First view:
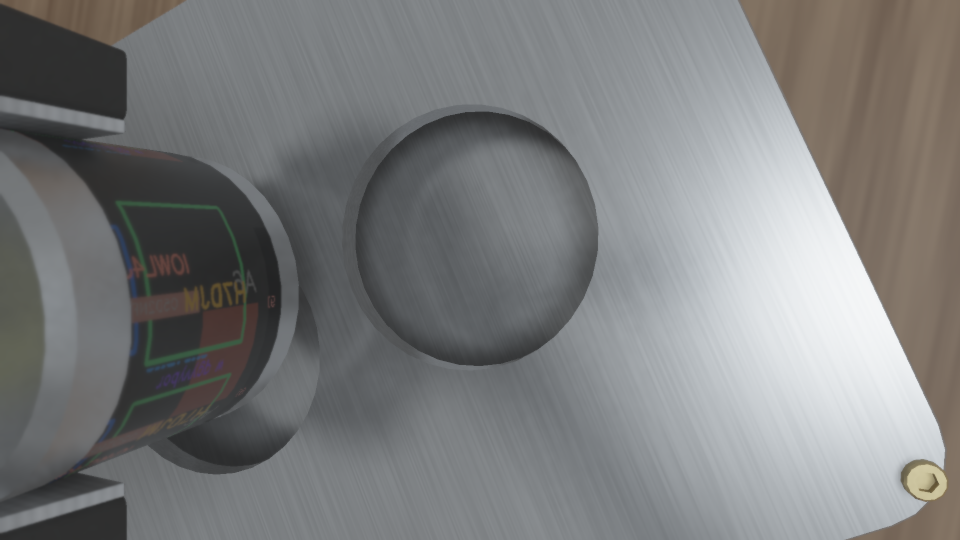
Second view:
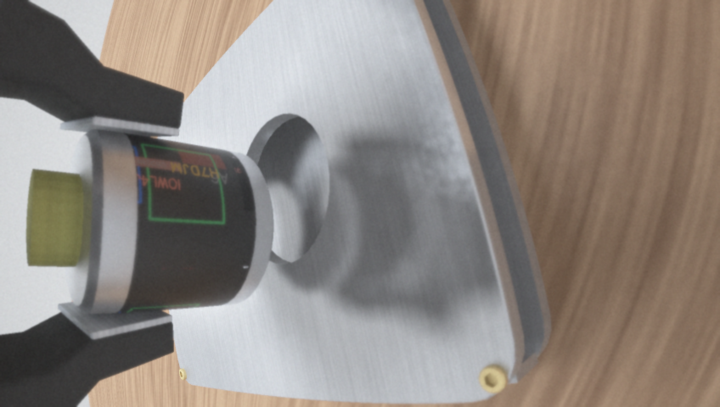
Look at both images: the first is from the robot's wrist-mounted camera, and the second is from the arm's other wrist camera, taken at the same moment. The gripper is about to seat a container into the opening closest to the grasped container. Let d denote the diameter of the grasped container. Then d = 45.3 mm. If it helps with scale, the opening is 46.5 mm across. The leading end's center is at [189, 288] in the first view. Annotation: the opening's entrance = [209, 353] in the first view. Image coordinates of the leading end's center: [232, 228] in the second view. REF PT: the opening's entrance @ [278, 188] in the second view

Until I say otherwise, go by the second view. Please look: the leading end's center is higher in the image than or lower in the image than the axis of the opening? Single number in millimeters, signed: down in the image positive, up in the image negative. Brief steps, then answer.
Leading end at [232, 228], opening at [278, 188]
Gap along the axis ≈ 12.6 mm
Pushed straight in, it lands at [266, 227]
Its miss has a component of 39.7 px down in the image
Scale that way ≈ 3.2 px/mm
Offset = 39.7 / 3.2 = 12.4 mm
Answer: 12.4
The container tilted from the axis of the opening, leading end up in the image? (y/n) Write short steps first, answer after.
Leading end at [232, 228]
50 mm back along its center line: [65, 219]
If it were straight, that would be at [64, 229]
The difference has a component of 9.9 px up in the image
At about 4.13 px/mm, that's 9.9 / 4.13 = 2.4 mm
Its tail end leans asin(2.4 / 50) = 3° that way, so its leading end points down in the image
Answer: No
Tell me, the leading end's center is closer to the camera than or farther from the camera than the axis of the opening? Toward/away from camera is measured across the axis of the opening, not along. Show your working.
The second view: leading end at [232, 228], opening at [278, 188]
The first view: leading end at [189, 288], opening at [209, 353]
Let g be the gap along the axis, d the offset away from the second view's camera, and s the offset downward in the second view
s ≈ 12.4 mm
In the second view it looks 13.3 mm out along the axis: 0.81 g + 0.58 d - 0.04 s = 13.3
In the first view it looks 1.5 mm out along the axis: 0.58 g - 0.81 d - 0.08 s = 1.5
Solving: g = 12.7 mm, d = 6.0 mm
Answer: Farther
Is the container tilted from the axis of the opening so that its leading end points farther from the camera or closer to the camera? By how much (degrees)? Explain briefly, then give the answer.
If it were straight, the container would be seen about 61° from end-on
It's seen about 58° from end-on
Its tail end leans 61 - 58 = 3° closer to the camera, so its leading end points farther from the camera
Answer: Farther, 3°
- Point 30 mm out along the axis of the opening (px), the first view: [88, 375]
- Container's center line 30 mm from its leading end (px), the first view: [38, 305]
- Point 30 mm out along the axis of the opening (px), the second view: [188, 183]
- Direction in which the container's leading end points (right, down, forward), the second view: [0.64, 0.07, 0.76]
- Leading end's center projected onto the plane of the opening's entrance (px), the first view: [232, 286]
